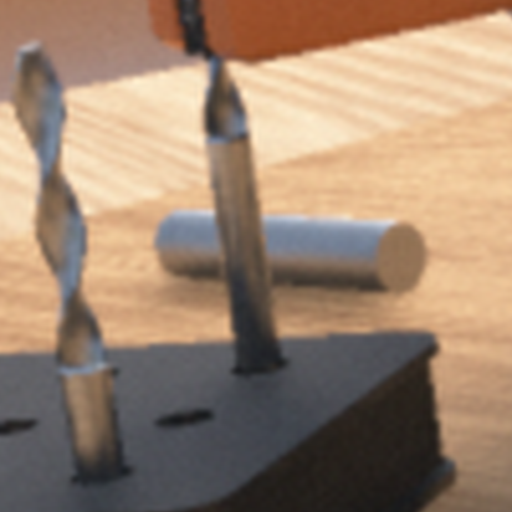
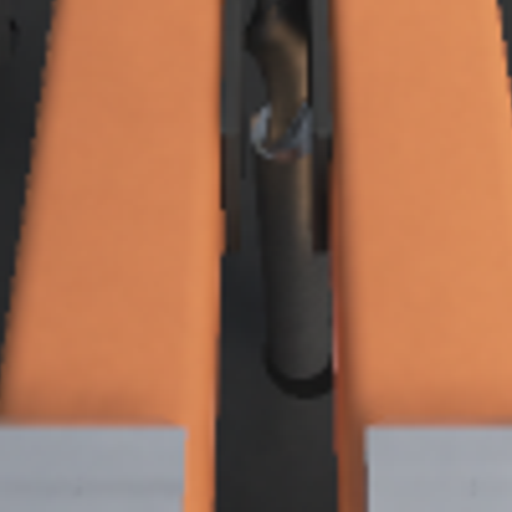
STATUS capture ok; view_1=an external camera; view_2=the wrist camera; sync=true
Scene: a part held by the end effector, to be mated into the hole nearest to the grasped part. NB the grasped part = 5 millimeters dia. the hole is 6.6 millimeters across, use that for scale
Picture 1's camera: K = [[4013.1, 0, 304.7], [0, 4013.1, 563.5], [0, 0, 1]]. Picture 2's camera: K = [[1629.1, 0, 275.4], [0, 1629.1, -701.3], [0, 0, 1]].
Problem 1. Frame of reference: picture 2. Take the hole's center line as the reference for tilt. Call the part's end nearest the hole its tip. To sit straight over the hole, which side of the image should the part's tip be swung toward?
Left
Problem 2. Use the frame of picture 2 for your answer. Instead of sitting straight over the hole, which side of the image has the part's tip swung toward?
Right
